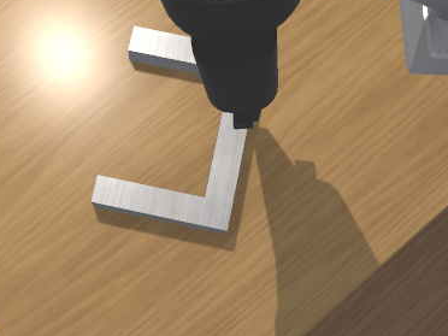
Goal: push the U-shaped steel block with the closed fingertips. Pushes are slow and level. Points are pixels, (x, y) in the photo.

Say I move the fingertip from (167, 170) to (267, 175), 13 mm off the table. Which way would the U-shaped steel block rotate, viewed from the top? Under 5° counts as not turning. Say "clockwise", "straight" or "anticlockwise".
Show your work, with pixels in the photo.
In the photo, it goes mostly right.
The center of mass is at (195, 132).
The push's line passes below the center of mass.
Pushing right, below the center of mass, turns it counterclockwise.
Answer: anticlockwise
